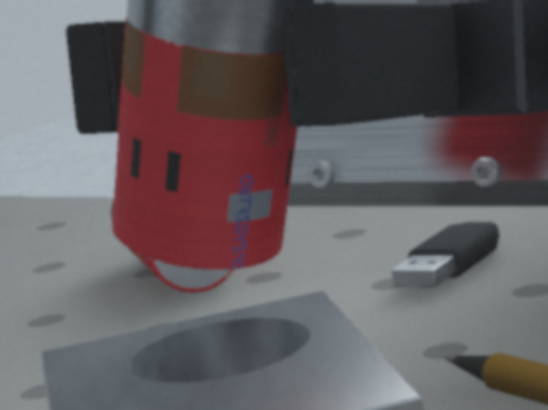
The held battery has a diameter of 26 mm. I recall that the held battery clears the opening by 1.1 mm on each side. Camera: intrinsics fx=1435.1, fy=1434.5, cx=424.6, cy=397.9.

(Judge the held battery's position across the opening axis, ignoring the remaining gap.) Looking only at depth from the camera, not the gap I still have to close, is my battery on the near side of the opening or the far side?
It's on the far side.
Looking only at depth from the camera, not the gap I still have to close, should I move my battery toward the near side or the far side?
Toward the near side.
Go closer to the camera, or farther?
Closer.
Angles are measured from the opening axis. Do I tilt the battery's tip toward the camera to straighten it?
Yes.
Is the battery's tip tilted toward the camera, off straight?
No.
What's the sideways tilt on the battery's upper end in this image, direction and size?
Right, 16°
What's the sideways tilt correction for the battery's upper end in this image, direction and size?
Left, 16°
